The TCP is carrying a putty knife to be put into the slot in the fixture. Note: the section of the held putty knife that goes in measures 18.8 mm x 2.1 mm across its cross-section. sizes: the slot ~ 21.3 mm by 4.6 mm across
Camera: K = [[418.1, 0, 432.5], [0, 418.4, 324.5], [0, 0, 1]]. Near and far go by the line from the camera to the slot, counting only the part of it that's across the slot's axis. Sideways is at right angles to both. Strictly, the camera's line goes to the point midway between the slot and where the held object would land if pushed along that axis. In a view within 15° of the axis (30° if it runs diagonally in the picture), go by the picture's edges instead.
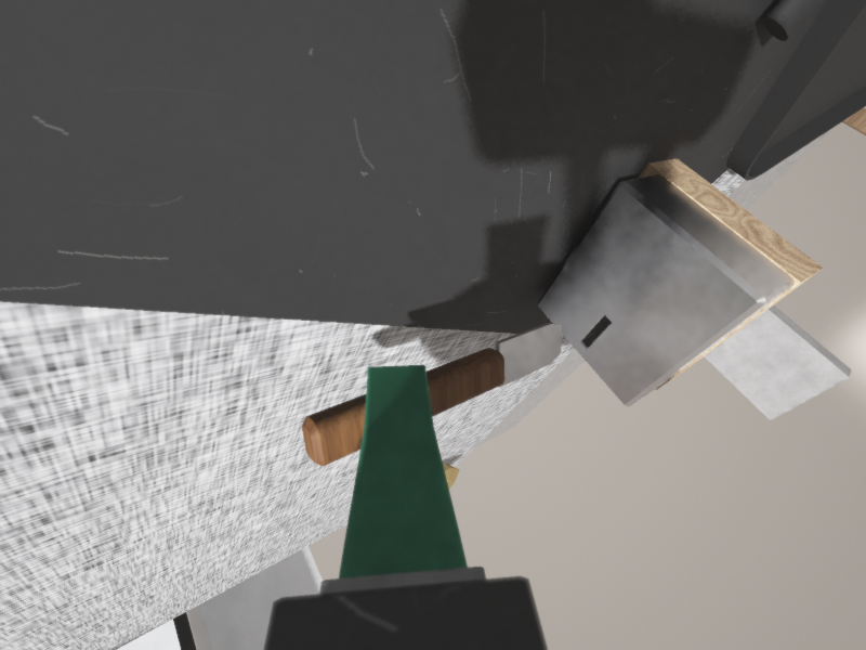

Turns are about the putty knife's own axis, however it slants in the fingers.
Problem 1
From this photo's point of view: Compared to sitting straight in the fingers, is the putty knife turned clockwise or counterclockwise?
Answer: counterclockwise
